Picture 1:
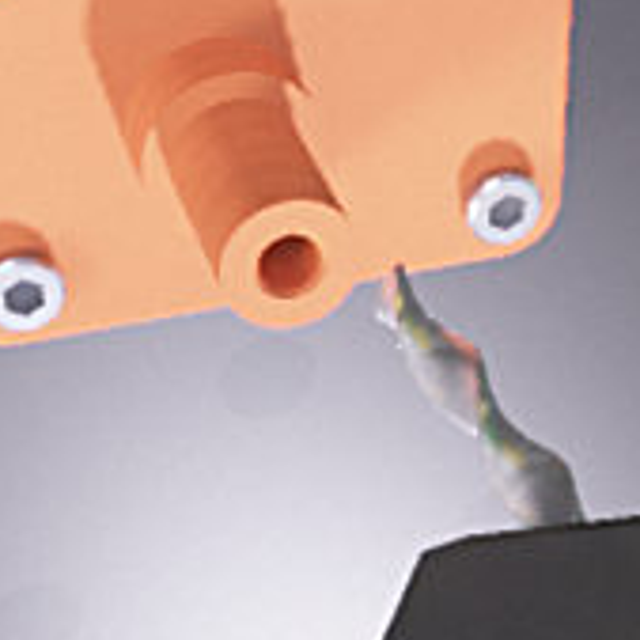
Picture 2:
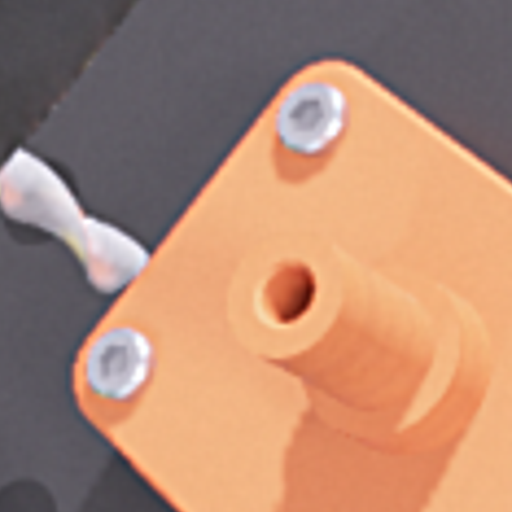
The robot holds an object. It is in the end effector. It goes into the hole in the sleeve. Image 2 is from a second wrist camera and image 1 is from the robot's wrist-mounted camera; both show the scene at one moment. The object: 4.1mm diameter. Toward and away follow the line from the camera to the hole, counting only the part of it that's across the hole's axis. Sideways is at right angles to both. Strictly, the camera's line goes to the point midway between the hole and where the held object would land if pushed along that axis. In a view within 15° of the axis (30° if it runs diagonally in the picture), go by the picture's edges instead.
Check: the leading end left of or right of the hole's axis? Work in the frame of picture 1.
right
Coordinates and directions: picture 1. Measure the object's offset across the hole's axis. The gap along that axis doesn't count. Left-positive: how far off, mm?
-4.8 mm
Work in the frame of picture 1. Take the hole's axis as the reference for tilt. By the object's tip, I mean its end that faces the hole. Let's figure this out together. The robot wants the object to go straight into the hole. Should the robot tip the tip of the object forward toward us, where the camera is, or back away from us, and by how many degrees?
Back away from us, 9.2 degrees.
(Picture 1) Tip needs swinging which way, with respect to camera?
Away from the camera.
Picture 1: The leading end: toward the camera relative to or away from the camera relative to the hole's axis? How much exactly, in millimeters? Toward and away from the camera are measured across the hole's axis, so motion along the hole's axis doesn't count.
toward, 3.6 mm
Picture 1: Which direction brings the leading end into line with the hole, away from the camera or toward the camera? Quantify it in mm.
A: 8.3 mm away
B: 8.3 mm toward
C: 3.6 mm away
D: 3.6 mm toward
C
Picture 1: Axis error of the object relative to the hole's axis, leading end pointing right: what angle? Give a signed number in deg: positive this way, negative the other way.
-5.4
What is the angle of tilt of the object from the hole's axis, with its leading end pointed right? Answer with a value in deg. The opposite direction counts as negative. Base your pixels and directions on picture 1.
-5.4
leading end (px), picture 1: (390, 290)
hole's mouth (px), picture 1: (291, 265)
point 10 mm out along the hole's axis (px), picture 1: (334, 349)
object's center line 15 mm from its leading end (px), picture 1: (509, 448)
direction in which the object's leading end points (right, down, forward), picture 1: [-0.48, -0.67, 0.57]
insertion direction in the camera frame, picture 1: [-0.35, -0.63, 0.69]
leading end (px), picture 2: (123, 273)
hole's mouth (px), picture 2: (284, 293)
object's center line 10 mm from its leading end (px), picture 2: (39, 203)
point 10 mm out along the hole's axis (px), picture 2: (211, 249)
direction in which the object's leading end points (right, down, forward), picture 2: [0.61, 0.50, 0.62]
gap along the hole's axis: 12.1 mm
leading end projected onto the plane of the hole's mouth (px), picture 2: (215, 325)
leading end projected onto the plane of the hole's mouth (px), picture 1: (333, 190)
